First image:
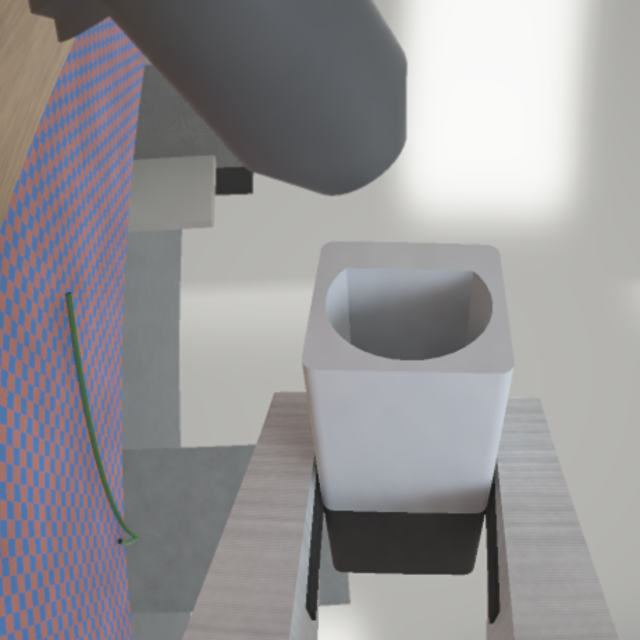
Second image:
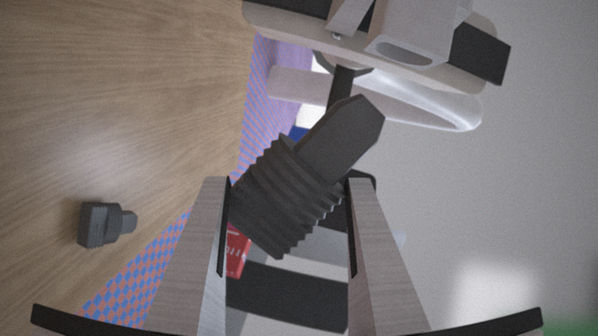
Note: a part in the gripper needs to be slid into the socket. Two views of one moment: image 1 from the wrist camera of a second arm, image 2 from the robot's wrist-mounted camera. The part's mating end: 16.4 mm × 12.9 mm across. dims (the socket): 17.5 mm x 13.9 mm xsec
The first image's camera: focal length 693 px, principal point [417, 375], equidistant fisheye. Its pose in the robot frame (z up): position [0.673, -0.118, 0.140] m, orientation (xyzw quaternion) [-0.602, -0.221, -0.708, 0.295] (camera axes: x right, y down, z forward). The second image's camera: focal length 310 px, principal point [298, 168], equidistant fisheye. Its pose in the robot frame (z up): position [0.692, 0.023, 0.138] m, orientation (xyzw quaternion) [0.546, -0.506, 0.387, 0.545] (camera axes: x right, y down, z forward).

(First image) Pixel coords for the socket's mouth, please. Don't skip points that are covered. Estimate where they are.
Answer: [409, 300]

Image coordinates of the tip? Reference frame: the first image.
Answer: [357, 154]

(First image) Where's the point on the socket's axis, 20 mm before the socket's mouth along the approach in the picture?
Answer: [413, 127]

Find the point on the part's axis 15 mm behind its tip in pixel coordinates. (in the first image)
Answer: [262, 26]

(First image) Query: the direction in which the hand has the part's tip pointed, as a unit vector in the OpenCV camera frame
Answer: [0.44, 0.48, 0.76]

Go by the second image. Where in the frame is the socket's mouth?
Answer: [403, 54]

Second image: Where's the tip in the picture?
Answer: [373, 105]

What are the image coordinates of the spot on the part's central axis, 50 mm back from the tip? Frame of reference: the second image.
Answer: [258, 221]

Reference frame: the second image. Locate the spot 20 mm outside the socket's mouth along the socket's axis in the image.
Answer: [386, 119]

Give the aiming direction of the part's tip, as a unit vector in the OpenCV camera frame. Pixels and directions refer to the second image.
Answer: [0.67, -0.69, -0.26]

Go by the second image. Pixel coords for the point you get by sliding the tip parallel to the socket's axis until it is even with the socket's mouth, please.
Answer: [387, 48]

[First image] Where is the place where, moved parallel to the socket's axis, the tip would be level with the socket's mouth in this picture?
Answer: [362, 299]

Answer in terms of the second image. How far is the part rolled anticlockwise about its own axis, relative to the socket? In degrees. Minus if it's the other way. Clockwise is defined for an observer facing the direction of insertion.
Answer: 0

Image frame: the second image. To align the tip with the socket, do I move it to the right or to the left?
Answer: right

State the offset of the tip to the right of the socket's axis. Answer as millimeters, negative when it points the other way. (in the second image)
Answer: -4.8

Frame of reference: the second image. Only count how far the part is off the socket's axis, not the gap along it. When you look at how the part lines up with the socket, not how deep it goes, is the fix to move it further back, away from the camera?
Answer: Yes

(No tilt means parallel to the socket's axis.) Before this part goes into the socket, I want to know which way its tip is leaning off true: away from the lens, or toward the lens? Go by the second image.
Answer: Toward the lens

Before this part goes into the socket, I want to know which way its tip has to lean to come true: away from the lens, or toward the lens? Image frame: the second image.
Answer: Away from the lens

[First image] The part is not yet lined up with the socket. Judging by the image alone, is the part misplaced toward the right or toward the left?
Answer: Toward the left

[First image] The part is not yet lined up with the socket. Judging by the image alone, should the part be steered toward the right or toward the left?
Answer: Toward the right
